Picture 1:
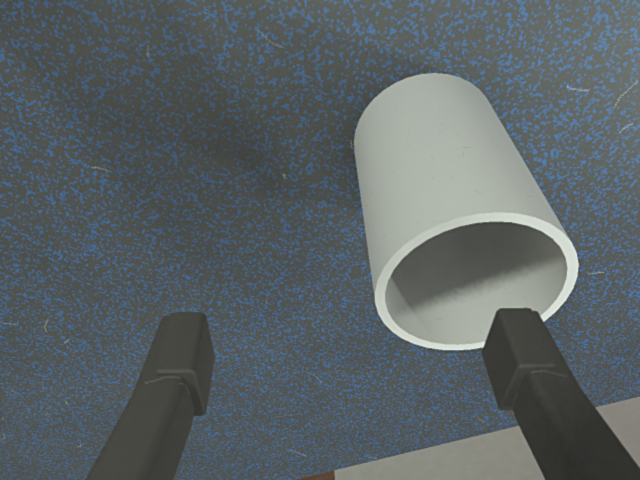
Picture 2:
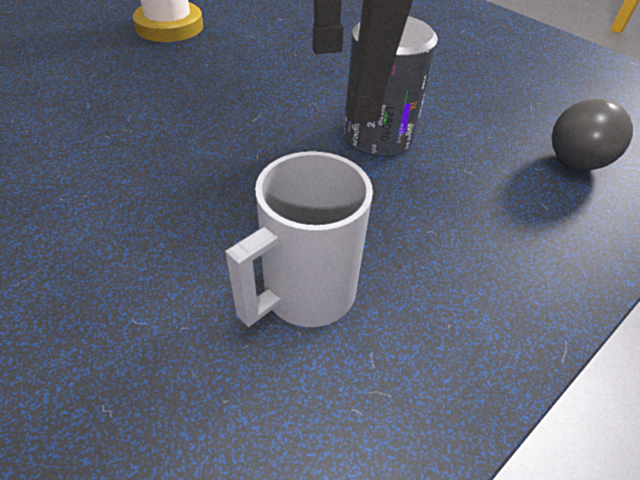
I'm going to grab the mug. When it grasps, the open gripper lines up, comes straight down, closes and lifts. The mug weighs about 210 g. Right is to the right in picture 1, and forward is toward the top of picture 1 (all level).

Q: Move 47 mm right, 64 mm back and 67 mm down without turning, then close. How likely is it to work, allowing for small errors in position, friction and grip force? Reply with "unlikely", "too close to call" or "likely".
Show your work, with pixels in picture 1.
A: Open fingertips: (363, 301) and (523, 299)
Their height above the table: 74 mm
Way in: clear.
The fingers overlap it by 27 mm from their tips.
Width at the pads: 48 mm
Once gripped, the pads press on it head-on.
Weight: about 210 g
Center of mass: (447, 204), 26 mm horizontally from the middle of where it's gripped
The pads can hold that.
Answer: likely

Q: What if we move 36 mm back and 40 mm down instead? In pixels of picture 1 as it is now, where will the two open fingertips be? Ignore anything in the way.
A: (240, 308) and (435, 305)

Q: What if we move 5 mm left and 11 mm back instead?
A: (196, 361) and (459, 357)
